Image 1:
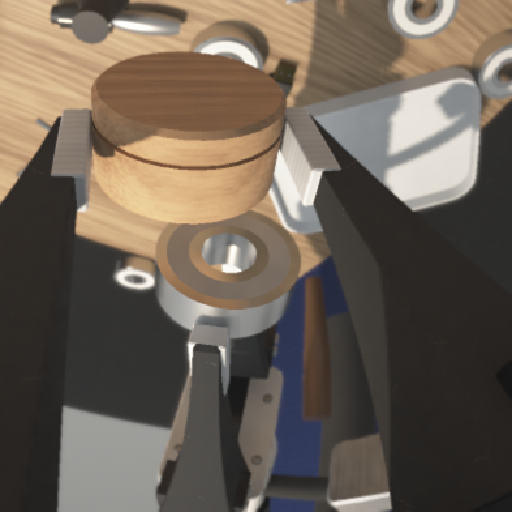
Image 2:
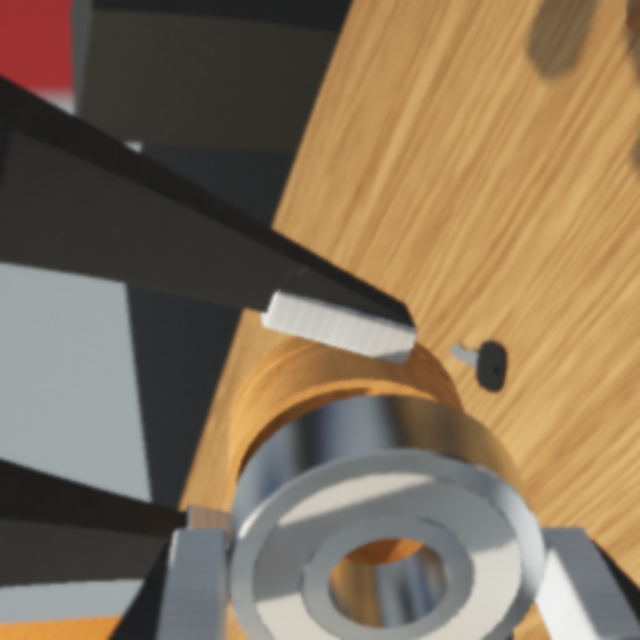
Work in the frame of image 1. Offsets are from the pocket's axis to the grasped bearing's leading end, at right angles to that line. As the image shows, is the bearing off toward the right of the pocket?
Yes
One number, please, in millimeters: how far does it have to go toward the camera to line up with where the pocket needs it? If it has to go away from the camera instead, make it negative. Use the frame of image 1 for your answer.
-1.6 mm
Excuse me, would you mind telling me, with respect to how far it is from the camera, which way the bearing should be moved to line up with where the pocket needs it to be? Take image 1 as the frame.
Farther from the camera
